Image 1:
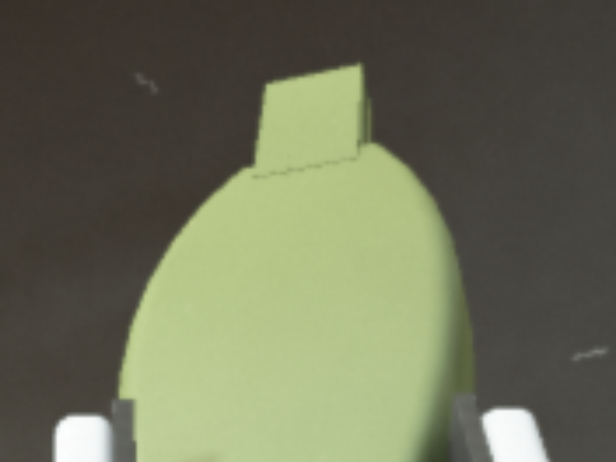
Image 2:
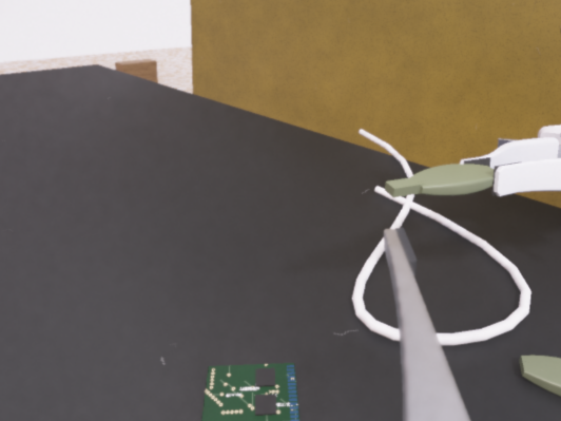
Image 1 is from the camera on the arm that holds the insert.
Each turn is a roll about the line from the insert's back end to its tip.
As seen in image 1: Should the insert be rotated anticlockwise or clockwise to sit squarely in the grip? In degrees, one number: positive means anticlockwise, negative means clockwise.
-14
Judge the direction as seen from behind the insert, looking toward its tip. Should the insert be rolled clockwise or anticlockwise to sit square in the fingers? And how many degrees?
Clockwise, 14°
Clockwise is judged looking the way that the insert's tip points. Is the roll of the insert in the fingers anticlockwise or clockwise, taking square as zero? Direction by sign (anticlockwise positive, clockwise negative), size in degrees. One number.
14
